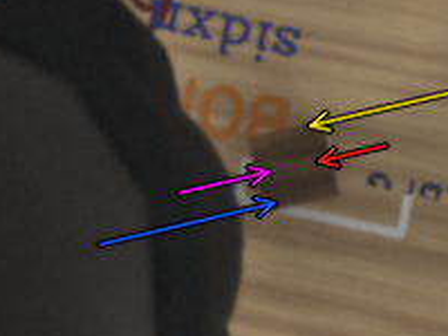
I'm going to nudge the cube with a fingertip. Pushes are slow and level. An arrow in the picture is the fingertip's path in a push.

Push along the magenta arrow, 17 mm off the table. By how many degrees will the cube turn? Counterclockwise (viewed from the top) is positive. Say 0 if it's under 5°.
0
